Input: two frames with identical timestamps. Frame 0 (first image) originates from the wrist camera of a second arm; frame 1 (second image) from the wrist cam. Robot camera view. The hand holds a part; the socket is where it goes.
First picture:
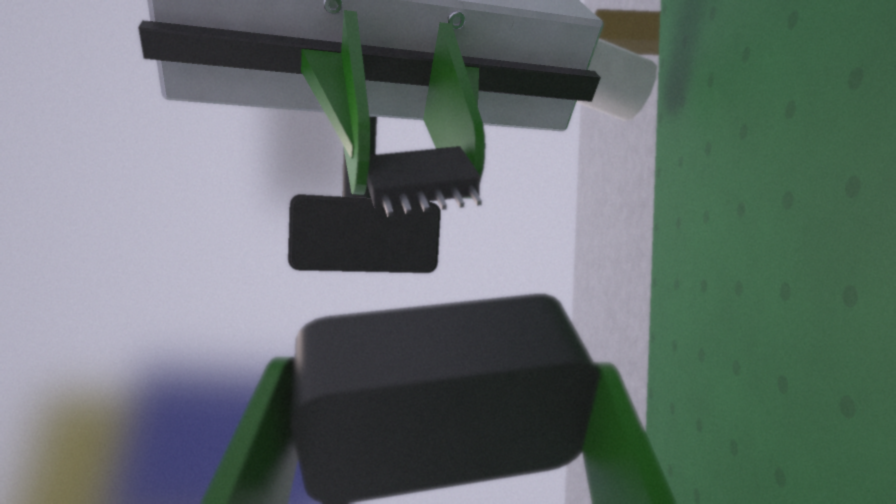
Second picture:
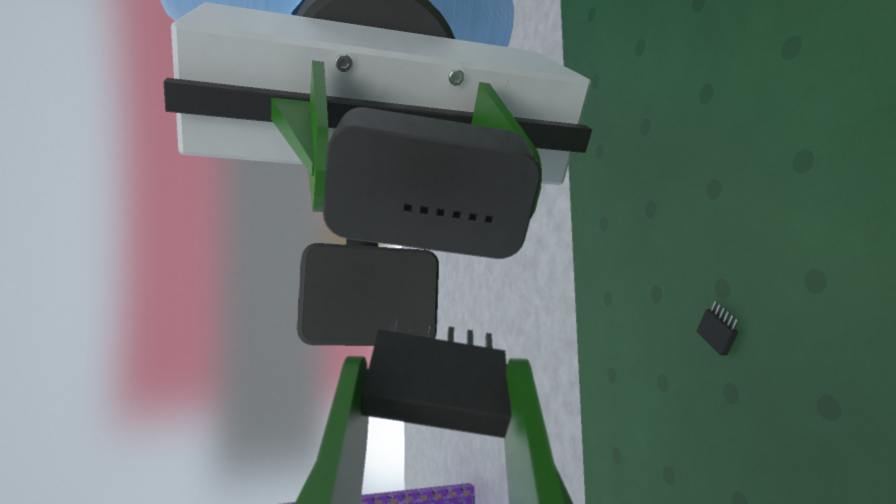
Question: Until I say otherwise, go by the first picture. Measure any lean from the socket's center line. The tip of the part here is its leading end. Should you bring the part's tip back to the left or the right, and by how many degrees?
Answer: The left, 3°
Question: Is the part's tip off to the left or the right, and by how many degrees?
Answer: The right, 3°
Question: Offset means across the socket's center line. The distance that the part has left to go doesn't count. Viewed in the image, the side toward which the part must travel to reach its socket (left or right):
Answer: Left
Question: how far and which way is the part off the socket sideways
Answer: 3 mm right
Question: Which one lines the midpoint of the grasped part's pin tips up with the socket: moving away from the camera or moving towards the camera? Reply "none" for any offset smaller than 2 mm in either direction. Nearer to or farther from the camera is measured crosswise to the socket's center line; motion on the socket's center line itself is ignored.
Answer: Away
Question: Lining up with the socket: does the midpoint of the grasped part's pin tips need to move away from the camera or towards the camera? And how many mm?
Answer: Away, 11 mm
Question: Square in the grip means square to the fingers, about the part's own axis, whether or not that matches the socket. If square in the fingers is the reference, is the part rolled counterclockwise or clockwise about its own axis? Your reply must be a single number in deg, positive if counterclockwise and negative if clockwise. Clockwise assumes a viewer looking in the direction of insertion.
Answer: -9
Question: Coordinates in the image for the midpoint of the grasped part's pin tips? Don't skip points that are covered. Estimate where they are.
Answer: (435, 208)
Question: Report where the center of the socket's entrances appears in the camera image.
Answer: (460, 342)
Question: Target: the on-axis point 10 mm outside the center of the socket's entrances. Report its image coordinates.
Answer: (449, 304)
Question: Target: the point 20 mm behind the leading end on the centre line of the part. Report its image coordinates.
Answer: (415, 165)
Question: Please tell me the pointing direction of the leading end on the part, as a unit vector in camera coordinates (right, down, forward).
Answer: [0.24, 0.54, -0.80]
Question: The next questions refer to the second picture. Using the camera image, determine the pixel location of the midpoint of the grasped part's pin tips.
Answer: (441, 327)
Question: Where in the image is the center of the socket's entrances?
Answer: (449, 214)
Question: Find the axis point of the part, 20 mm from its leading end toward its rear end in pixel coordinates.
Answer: (435, 402)
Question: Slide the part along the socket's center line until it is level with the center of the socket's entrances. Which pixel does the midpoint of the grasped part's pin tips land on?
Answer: (440, 262)
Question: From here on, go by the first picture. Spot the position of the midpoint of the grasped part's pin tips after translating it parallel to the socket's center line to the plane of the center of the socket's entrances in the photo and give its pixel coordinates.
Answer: (462, 286)
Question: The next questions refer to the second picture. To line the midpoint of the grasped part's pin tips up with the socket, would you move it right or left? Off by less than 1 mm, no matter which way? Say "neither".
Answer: Right
